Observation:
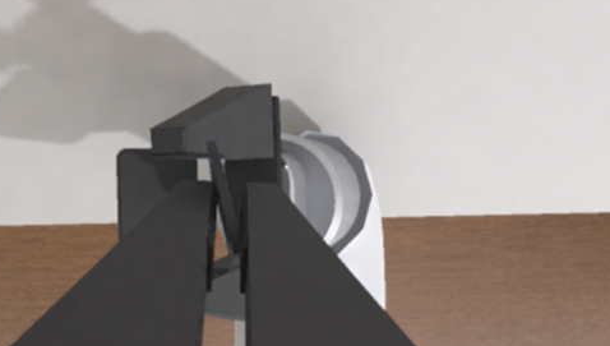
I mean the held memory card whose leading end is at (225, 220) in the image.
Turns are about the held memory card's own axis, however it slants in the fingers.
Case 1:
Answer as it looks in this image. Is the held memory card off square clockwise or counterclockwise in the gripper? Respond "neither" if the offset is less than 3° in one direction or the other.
counterclockwise
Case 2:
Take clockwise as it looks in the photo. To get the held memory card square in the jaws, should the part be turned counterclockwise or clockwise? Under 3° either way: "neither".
clockwise
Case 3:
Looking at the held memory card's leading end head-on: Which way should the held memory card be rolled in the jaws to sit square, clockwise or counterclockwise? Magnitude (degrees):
counterclockwise, 16°
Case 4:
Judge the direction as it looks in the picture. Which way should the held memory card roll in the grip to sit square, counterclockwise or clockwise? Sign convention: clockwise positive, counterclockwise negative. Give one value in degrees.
16
